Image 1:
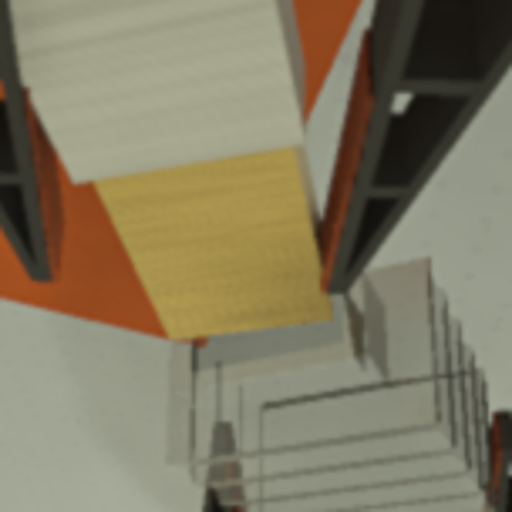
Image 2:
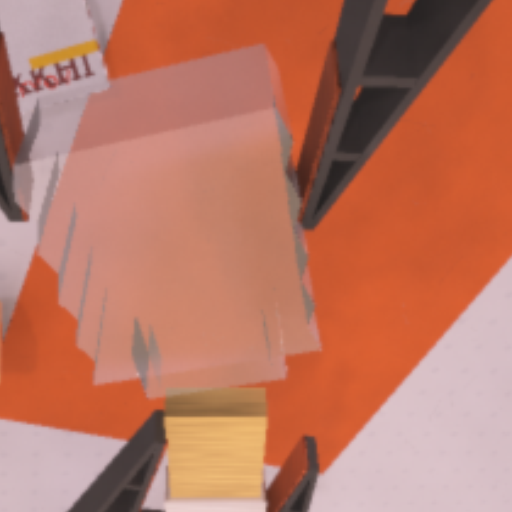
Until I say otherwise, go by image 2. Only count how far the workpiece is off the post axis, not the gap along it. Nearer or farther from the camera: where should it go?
nearer
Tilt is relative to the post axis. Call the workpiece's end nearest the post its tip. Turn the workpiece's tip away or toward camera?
away
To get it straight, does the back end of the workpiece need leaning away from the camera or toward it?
Toward the camera
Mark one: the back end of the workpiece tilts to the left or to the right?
left
